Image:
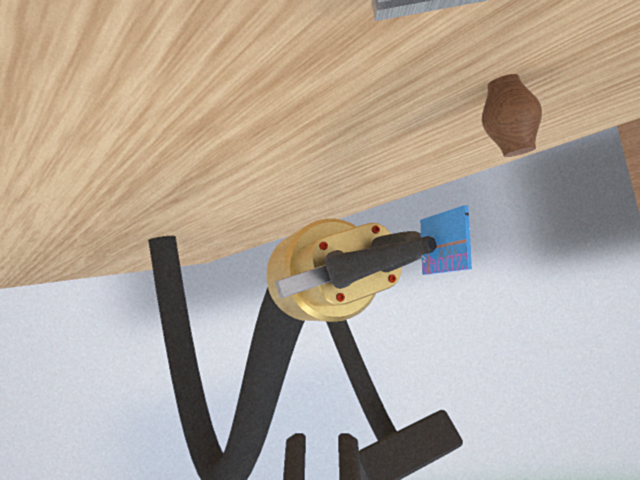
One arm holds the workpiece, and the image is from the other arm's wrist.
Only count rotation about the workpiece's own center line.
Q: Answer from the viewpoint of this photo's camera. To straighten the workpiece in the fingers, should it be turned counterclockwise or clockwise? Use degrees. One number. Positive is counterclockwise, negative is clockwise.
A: 18
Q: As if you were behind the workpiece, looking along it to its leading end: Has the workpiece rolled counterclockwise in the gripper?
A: yes
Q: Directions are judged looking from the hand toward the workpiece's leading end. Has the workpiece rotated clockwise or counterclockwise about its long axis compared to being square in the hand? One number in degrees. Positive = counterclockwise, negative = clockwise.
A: 18
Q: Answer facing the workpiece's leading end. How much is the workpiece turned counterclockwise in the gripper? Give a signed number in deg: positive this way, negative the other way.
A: -18
